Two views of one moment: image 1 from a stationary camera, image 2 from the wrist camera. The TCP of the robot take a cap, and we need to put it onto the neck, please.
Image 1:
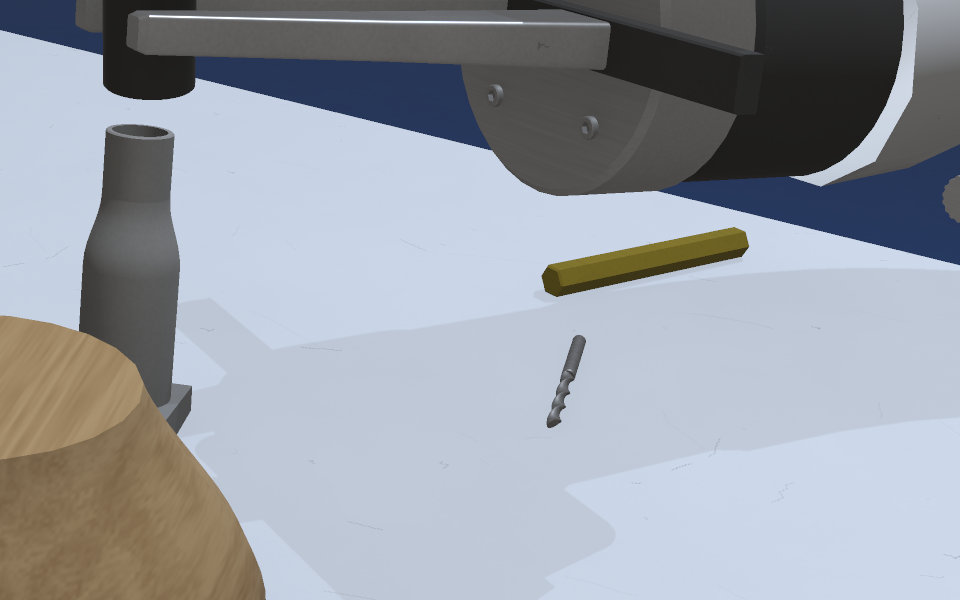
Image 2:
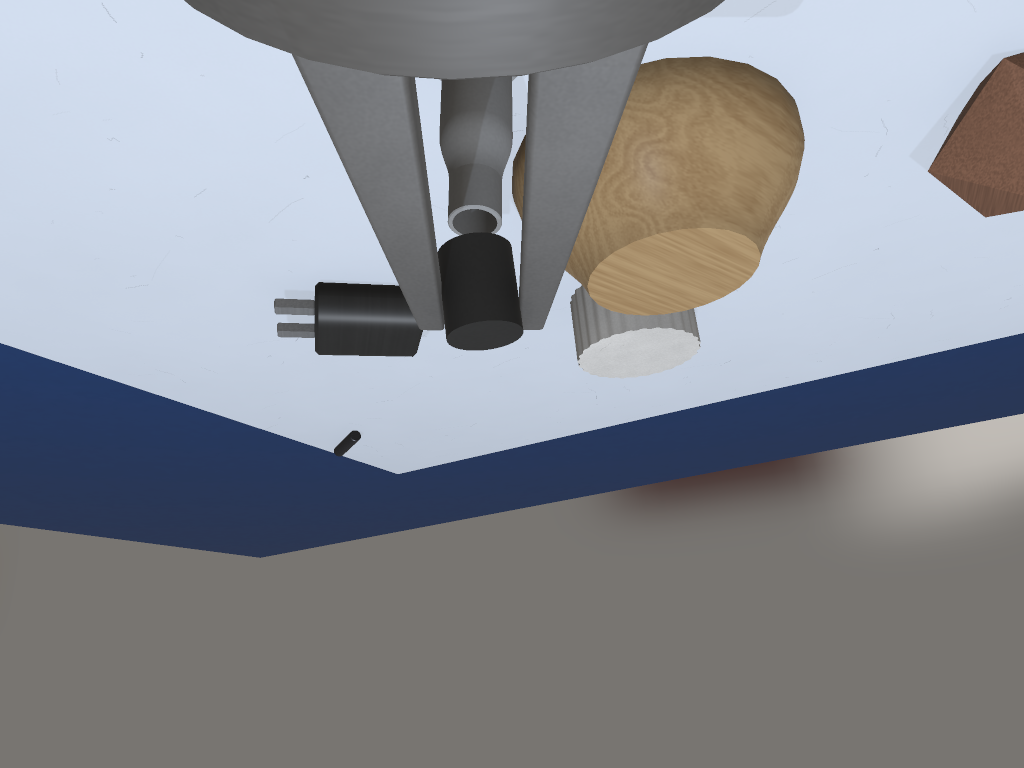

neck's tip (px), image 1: [140, 130]
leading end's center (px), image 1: [149, 85]
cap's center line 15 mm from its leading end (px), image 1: [149, 8]
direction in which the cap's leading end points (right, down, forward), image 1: [-0.08, 0.90, 0.42]
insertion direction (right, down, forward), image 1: [-0.11, 0.96, 0.26]
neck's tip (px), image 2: [474, 223]
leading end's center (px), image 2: [474, 250]
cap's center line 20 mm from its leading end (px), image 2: [484, 330]
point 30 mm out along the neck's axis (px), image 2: [473, 333]
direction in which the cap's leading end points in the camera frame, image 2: [-0.12, -0.94, 0.31]
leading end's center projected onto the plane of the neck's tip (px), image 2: [475, 220]
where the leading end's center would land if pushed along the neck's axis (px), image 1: [146, 130]
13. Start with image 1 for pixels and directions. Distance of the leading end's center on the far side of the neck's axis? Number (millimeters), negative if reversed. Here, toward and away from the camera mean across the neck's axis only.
0.5
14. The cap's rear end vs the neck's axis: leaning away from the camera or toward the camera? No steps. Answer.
toward
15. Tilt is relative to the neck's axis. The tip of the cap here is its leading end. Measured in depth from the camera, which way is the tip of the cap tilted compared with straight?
Away from the camera
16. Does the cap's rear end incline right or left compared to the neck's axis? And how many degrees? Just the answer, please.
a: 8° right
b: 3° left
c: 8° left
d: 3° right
b
